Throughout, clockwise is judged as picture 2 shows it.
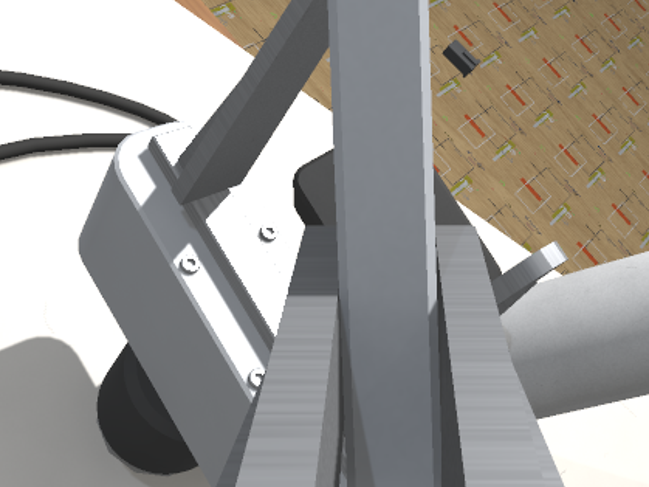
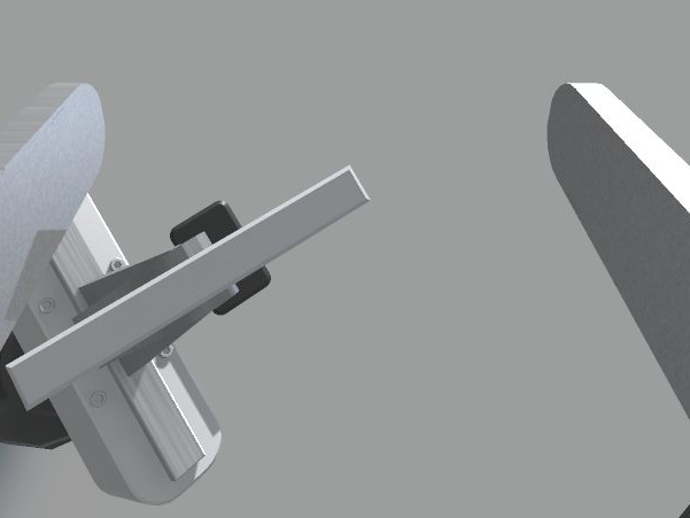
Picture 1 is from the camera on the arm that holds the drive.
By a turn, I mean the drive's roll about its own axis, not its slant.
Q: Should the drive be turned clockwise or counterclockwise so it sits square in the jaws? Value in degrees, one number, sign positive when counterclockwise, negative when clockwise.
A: 2

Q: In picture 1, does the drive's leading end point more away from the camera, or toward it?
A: Away
